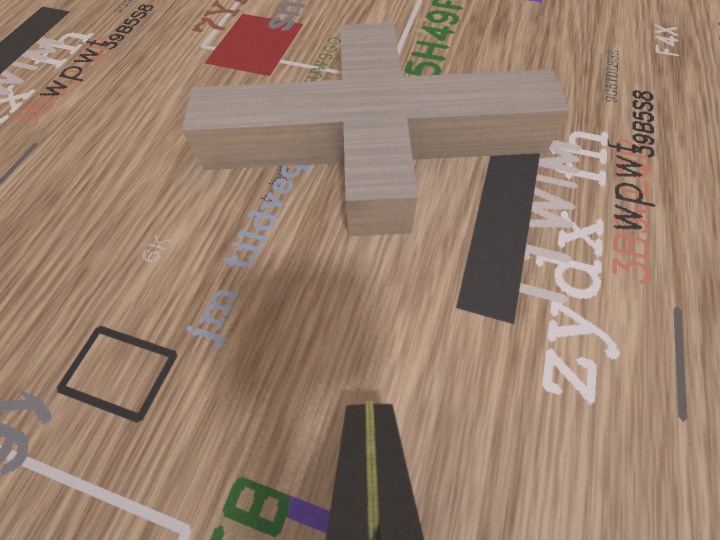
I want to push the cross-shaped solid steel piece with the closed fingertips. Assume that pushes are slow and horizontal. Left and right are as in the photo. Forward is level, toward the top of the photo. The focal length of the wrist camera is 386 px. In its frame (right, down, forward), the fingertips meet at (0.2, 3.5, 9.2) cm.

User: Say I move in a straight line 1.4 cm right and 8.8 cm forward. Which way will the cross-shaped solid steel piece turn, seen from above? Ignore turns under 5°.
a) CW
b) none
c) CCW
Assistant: c
